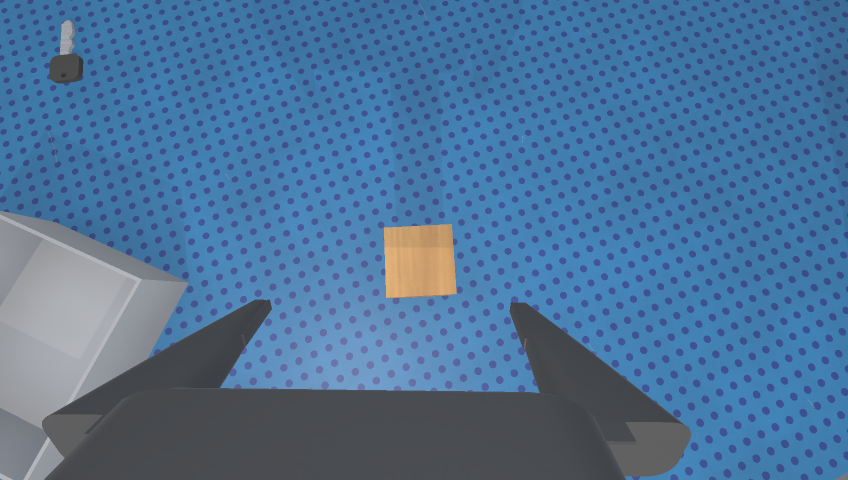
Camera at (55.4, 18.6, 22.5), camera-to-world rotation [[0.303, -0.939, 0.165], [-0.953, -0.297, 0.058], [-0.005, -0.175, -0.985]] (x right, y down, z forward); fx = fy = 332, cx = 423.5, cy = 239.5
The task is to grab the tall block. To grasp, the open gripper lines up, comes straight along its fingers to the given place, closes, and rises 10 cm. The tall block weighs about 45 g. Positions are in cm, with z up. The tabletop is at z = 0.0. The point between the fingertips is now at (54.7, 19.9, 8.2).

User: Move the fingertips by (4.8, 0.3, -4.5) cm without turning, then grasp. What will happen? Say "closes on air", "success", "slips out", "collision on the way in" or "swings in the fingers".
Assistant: success

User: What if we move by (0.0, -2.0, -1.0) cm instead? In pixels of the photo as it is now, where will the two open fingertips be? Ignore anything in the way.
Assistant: (321, 317) and (547, 319)

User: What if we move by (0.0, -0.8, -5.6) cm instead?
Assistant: (326, 306) and (498, 308)

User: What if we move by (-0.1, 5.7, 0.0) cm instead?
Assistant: (148, 265) and (381, 267)

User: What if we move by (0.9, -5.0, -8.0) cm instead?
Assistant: (402, 312) and (556, 313)
